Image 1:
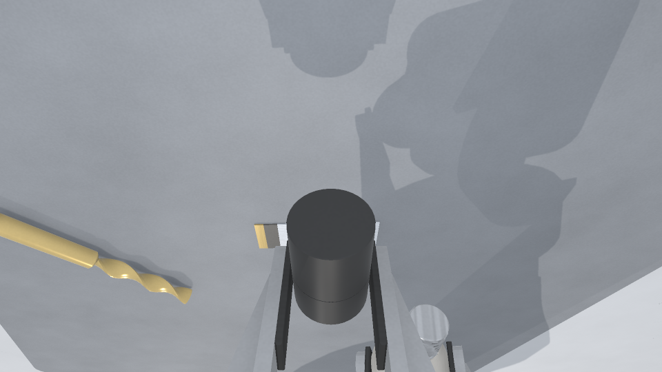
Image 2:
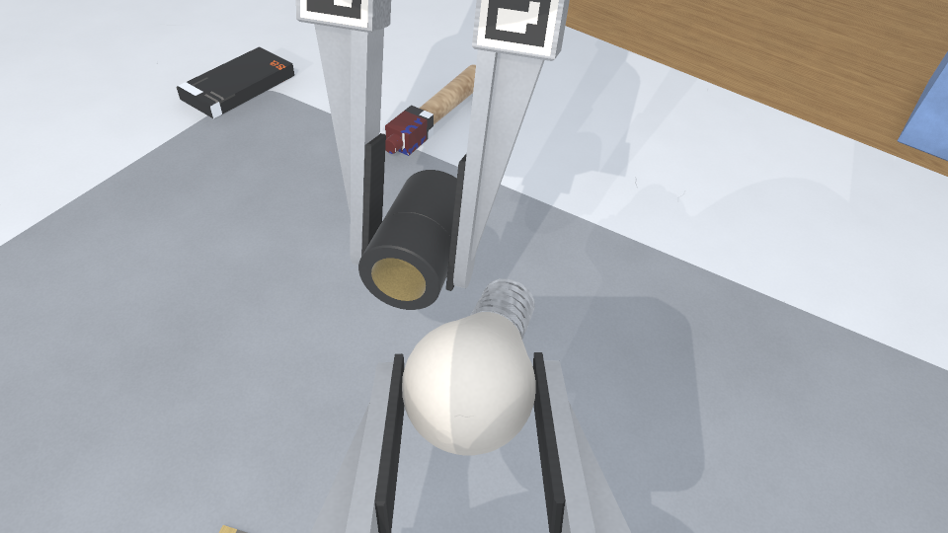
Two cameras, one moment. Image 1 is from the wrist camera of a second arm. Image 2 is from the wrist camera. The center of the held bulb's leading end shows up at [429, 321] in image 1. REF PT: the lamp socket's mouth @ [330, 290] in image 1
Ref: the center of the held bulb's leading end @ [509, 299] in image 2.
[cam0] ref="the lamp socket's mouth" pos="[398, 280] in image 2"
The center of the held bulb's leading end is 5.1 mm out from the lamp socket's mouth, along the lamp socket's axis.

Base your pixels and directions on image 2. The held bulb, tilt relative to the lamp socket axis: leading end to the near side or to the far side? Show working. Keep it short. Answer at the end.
If it were straight, the held bulb would be seen about 46° from end-on
It's seen about 42° from end-on
Its rear end leans 46 - 42 = 4° to the near side, so its leading end points to the far side
=> Far side

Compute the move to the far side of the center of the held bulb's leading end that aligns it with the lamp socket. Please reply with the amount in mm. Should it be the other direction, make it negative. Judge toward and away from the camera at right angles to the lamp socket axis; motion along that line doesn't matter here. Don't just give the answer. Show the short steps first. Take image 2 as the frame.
Image 2: leading end at [509, 299], lamp socket at [398, 280]
Image 1: leading end at [429, 321], lamp socket at [330, 290]
Let g be the gap along the axis, d the offset away from image 2's camera, and s the offset to the right in image 2
s ≈ 25.0 mm
In image 2 it looks -7.0 mm out along the axis: 0.74 g + 0.67 d - 0.07 s = -7.0
In image 1 it looks 8.4 mm out along the axis: 0.48 g - 0.85 d - 0.22 s = 8.4
Solving: g = 5.1 mm, d = -13.5 mm
=> 13.5

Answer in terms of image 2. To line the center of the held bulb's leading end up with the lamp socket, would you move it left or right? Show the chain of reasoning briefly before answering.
Leading end at [509, 299], lamp socket at [398, 280]
Gap along the axis ≈ 5.1 mm
Pushed straight in, it lands at [514, 283]
Its miss has a component of 108.6 px right
Scale that way ≈ 4.34 px/mm
Offset = 108.6 / 4.34 = 25.0 mm
=> Left

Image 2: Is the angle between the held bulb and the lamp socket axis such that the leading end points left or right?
Right
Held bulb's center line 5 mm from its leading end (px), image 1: [425, 330]
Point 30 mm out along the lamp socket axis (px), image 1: [330, 335]
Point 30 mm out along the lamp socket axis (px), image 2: [349, 377]
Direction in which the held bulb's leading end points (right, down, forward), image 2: [0.33, -0.57, 0.76]
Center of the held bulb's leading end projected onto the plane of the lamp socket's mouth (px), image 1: [432, 313]

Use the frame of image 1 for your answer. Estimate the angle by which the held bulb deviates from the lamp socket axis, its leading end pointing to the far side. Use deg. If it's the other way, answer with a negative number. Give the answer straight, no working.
6

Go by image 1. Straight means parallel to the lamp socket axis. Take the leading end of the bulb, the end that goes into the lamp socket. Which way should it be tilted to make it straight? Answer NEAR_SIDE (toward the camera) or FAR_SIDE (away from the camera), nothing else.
NEAR_SIDE
